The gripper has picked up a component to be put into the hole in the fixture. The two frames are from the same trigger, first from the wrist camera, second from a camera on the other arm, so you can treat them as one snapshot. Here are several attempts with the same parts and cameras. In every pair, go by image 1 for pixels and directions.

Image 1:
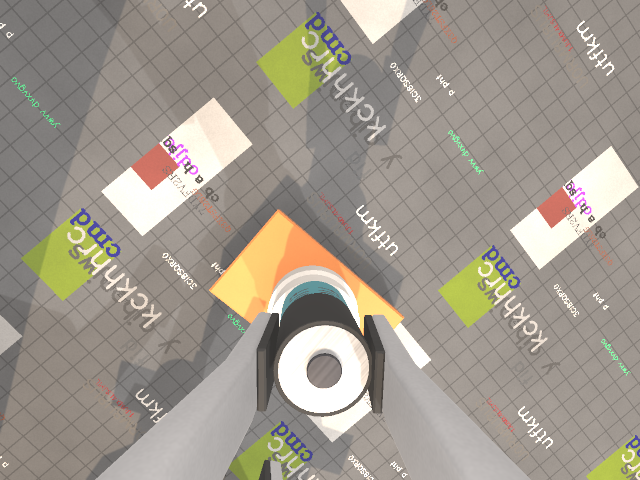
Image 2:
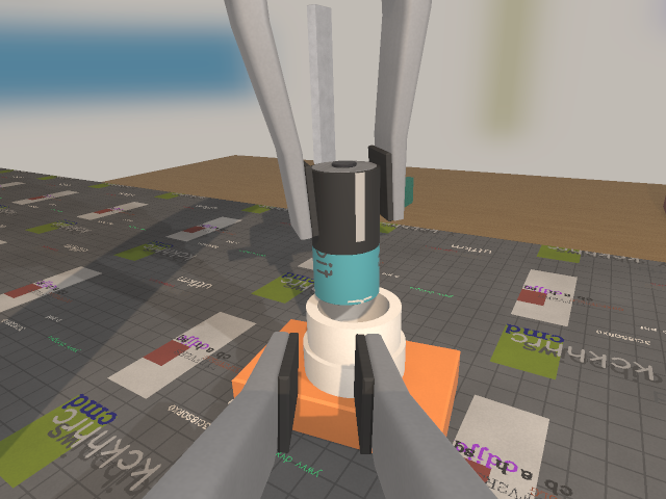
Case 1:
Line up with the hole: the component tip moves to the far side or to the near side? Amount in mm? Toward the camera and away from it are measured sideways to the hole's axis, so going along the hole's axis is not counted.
Far side, 6.5 mm
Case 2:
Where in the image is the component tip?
(314, 312)
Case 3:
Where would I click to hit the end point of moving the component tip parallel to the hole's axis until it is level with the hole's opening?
(314, 310)

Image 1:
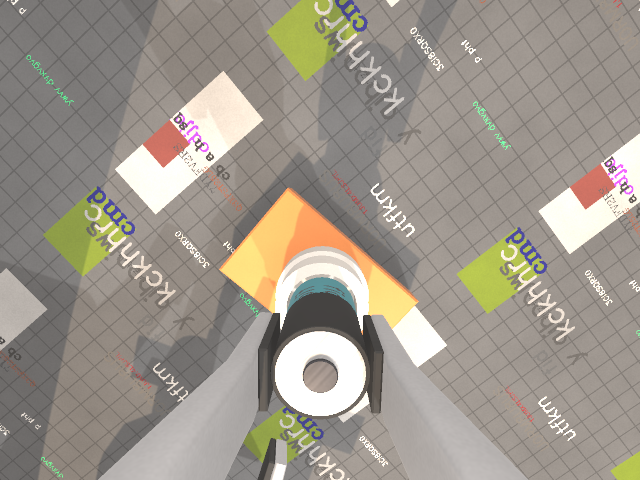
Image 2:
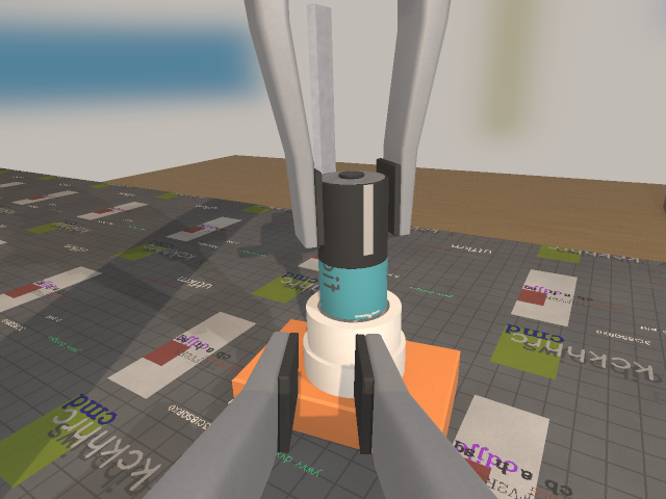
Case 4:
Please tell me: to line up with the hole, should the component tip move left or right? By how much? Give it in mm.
0.0 mm
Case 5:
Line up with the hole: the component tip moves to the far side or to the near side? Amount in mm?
0.0 mm
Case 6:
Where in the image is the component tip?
(321, 308)
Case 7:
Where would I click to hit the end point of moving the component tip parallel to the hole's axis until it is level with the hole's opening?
(321, 308)

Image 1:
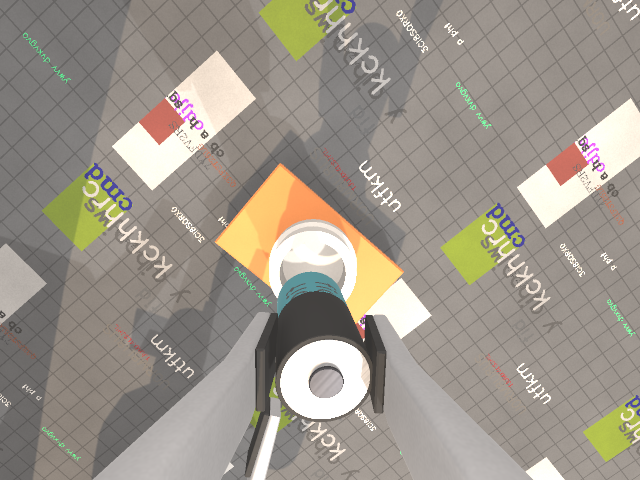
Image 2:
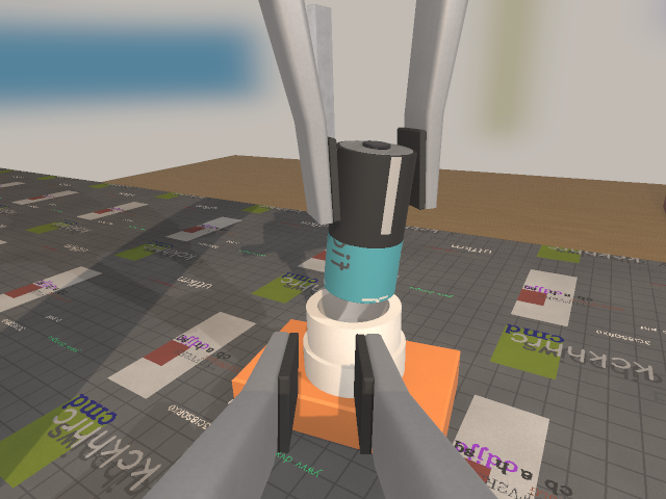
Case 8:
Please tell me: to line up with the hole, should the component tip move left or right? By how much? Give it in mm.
Right, 0.5 mm
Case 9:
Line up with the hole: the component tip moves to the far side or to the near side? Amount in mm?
Near side, 8.5 mm
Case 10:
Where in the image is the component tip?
(310, 302)
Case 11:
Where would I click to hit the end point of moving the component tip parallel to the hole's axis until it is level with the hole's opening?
(310, 293)
